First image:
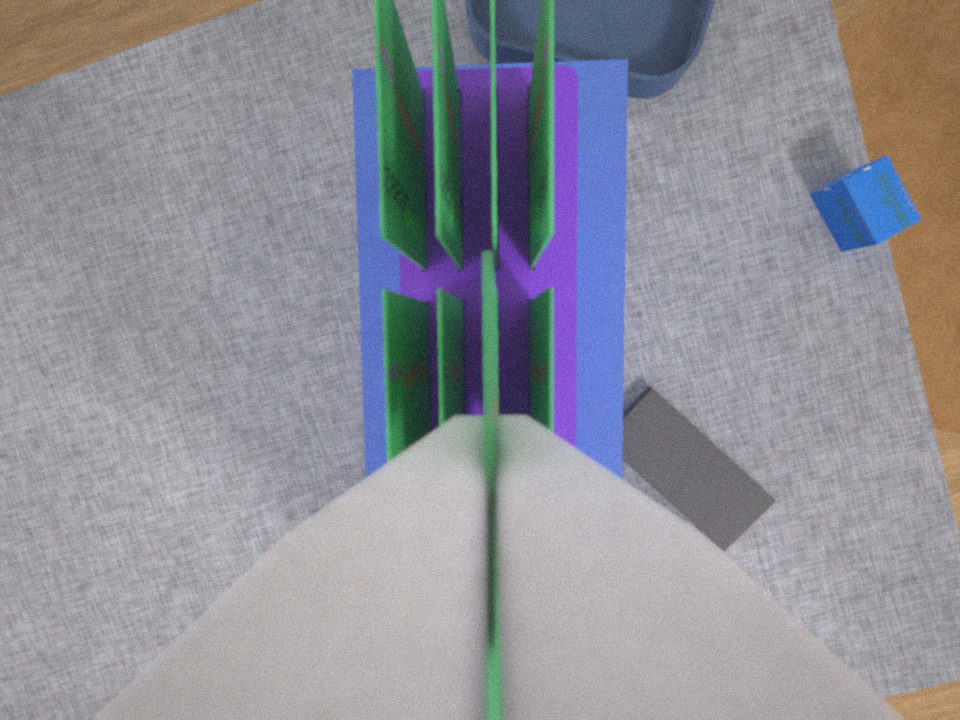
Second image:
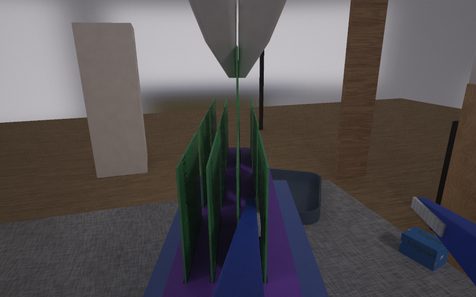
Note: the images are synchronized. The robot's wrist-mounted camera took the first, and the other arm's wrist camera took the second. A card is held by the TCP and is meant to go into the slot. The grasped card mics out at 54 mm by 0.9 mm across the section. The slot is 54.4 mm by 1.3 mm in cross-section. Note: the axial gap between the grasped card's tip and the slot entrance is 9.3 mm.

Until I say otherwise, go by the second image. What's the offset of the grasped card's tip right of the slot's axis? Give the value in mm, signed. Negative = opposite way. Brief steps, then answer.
Leading end at [239, 176], slot at [239, 188]
Gap along the axis ≈ 9.3 mm
Pushed straight in, it lands at [239, 188]
Its miss has a component of 0.0 px left
Scale that way ≈ 1.42 px/mm
Offset = 0.0 / 1.42 = 0.0 mm
So: 0.0
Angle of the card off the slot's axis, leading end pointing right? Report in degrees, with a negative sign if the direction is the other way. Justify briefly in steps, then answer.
Leading end at [239, 176]
50 mm back along its center line: [237, 105]
If it were straight, that would be at [238, 105]
The difference has a component of 0.5 px left
At about 1.55 px/mm, that's 0.5 / 1.55 = 0.3 mm
Its rear end leans asin(0.3 / 50) = 0° that way
So: 0
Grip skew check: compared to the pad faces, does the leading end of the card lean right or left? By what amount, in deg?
1° right
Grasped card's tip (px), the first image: [496, 390]
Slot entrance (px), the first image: [496, 386]
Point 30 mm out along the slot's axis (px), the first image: [496, 403]
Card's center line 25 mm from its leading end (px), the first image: [495, 406]
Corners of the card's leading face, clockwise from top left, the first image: [494, 304], [497, 304], [499, 474], [496, 474]
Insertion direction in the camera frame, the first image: [0.04, -0.08, 1.00]
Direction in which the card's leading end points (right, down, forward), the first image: [0.05, -0.08, 1.00]
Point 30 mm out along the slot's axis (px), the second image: [238, 148]
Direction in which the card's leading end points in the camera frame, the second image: [0.02, 0.95, 0.31]
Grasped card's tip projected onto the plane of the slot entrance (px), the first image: [496, 386]
